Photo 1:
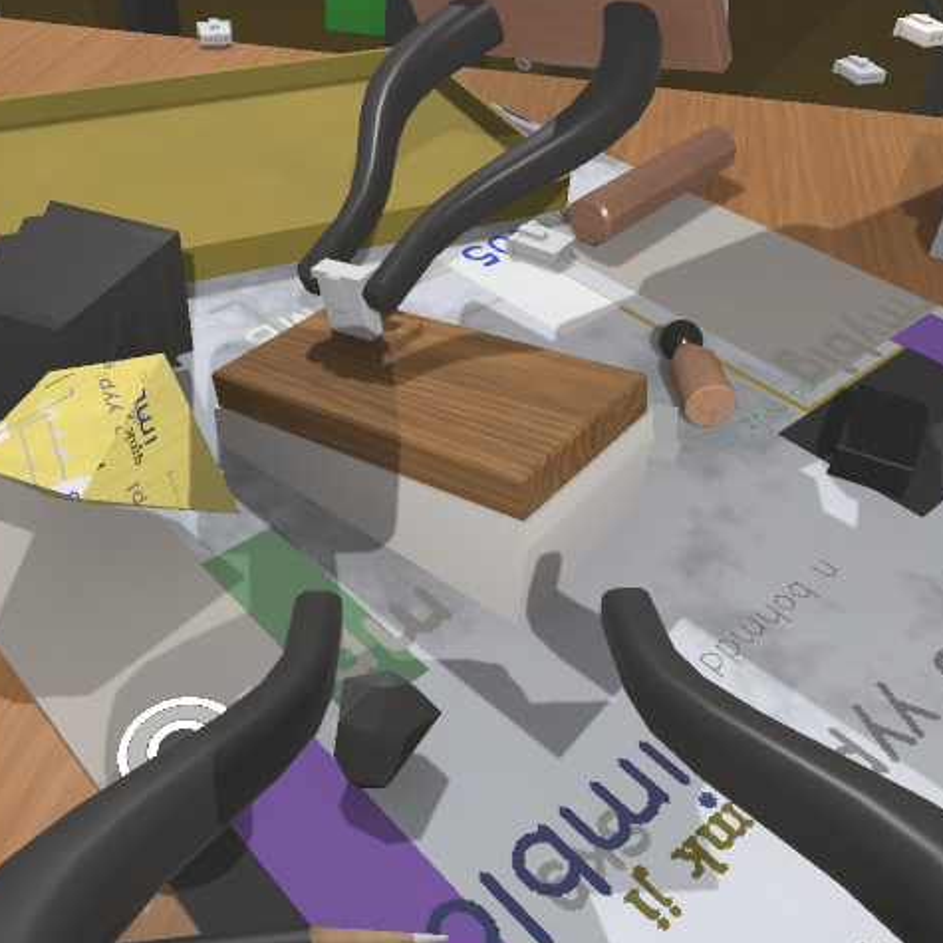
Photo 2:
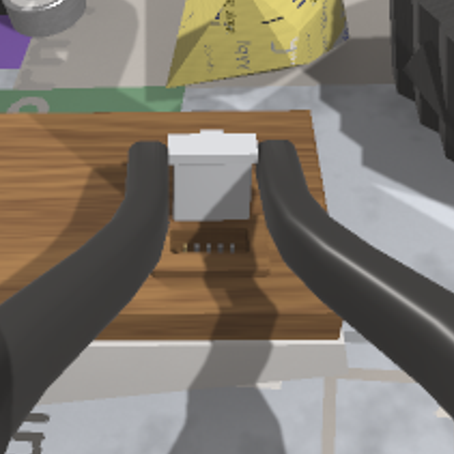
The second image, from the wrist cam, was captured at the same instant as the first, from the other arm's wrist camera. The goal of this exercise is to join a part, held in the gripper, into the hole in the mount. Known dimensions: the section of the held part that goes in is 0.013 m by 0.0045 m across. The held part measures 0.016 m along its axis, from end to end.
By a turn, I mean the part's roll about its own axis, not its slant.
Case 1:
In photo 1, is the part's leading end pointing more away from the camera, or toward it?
Away
